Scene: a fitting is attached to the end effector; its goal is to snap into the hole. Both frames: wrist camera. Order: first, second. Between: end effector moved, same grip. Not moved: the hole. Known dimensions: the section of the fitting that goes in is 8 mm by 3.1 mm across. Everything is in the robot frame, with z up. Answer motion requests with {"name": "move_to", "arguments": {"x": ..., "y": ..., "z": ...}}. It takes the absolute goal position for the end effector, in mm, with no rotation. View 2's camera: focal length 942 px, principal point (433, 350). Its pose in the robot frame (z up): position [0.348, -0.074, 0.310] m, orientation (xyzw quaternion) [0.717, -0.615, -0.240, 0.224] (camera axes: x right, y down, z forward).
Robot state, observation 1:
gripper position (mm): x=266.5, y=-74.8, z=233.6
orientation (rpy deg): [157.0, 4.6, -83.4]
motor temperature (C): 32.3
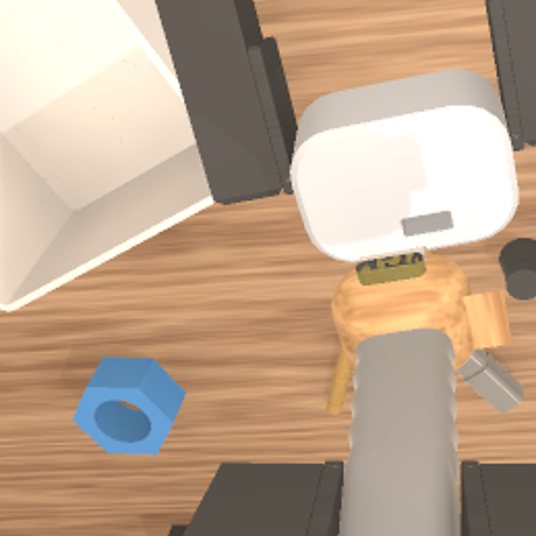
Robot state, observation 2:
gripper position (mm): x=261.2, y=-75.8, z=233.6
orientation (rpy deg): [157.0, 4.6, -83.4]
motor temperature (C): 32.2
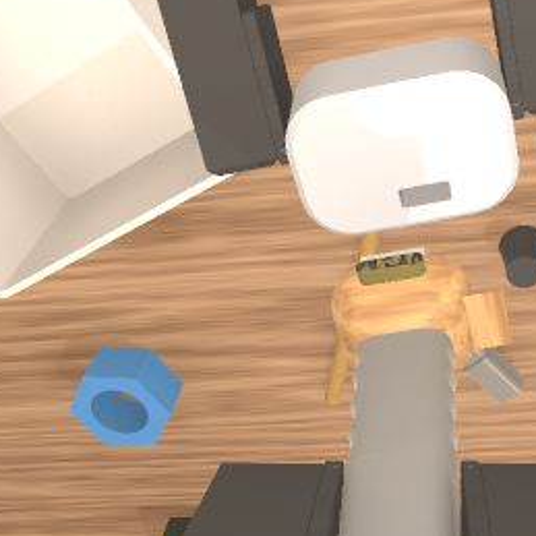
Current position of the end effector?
x=261.2, y=-75.8, z=233.6

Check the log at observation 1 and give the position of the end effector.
x=266.5, y=-74.8, z=233.6

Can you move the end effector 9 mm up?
{"name": "move_to", "arguments": {"x": 261.2, "y": -75.8, "z": 242.6}}
